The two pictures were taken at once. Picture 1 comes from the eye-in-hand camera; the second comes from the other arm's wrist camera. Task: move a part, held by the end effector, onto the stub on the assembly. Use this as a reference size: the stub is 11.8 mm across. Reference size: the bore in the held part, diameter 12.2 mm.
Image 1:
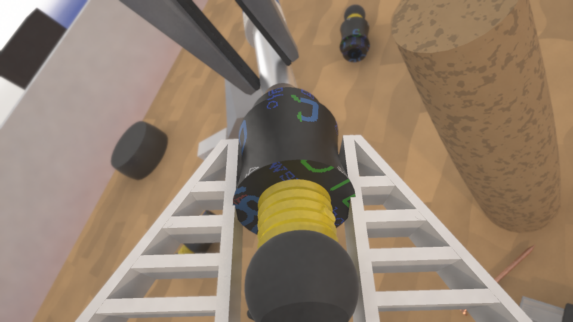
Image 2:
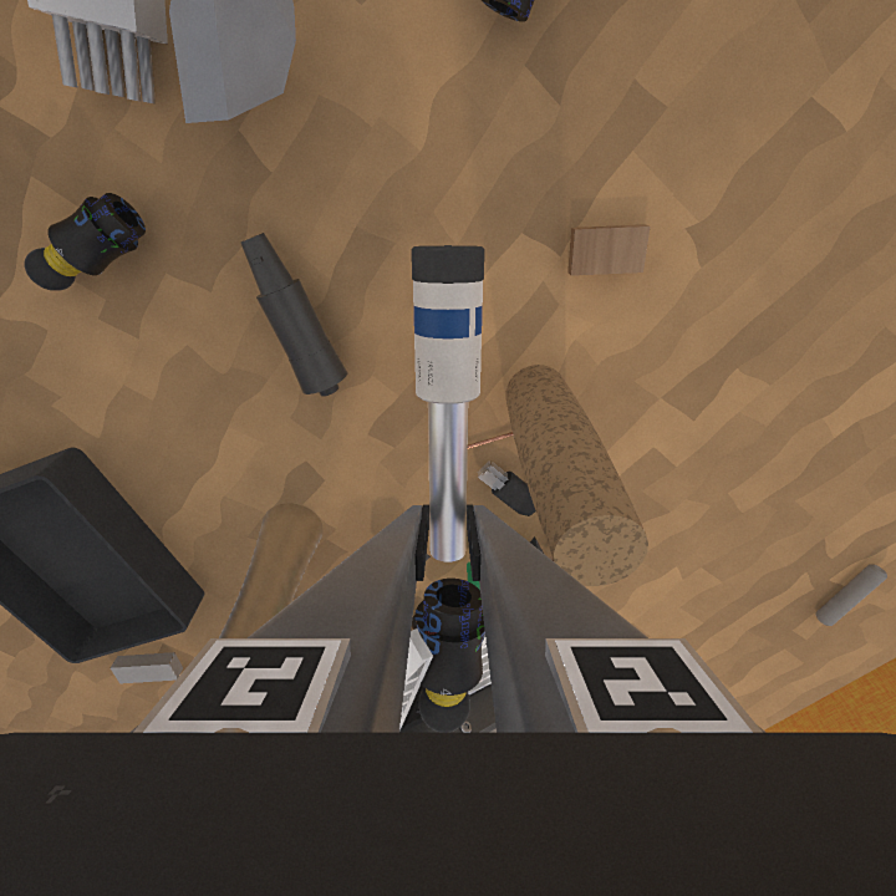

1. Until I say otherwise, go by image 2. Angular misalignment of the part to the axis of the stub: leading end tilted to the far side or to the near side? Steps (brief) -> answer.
Leading end at [453, 595]
50 mm back along its center line: [444, 705]
If it were straight, that would be at [453, 700]
The difference has a component of 5.4 px to the near side
At about 2.3 px/mm, that's 5.4 / 2.3 = 2.3 mm
Its back end leans asin(2.3 / 50) = 3° that way, so its leading end points to the far side
Final answer: far side
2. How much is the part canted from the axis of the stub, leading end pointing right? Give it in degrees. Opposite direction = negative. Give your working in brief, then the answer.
Leading end at [453, 595]
50 mm back along its center line: [444, 705]
If it were straight, that would be at [453, 700]
The difference has a component of 8.7 px left
At about 2.65 px/mm, that's 8.7 / 2.65 = 3.3 mm
Its back end leans asin(3.3 / 50) = 4° that way, so its leading end points right
Final answer: +4
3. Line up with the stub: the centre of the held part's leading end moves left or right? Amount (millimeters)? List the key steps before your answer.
Leading end at [453, 595], stub at [447, 551]
Gap along the axis ≈ 15.9 mm
Pushed straight on, it lands at [454, 556]
Its miss has a component of 6.0 px right
Scale that way ≈ 3.03 px/mm
Offset = 6.0 / 3.03 = 2.0 mm
Final answer: 2.0 mm left
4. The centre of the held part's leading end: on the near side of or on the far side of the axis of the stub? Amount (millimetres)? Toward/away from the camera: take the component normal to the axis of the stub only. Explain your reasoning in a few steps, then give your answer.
Image 2: leading end at [453, 595], stub at [447, 551]
Image 1: leading end at [286, 118], stub at [281, 99]
Let g be the gap along the axis, d the offset away from image 2's camera, and s the offset to the right in image 2
s ≈ 2.0 mm
In image 2 it looks 14.8 mm out along the axis: 0.82 g - 0.58 d = 14.8
In image 1 it looks 5.4 mm out along the axis: 0.54 g + 0.74 d - 0.4 s = 5.4
Solving: g = 15.8 mm, d = -3.2 mm
Final answer: 3.2 mm to the near side
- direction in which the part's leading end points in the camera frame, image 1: [-0.05, -0.67, 0.74]
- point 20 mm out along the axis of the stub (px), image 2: [447, 598]
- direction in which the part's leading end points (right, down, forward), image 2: [0.07, -0.93, -0.36]
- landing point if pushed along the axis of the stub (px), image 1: [280, 89]
